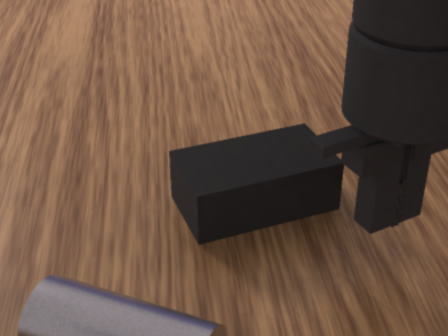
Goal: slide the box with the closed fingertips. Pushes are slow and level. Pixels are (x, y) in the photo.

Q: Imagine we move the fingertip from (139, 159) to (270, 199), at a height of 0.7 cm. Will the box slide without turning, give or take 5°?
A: No
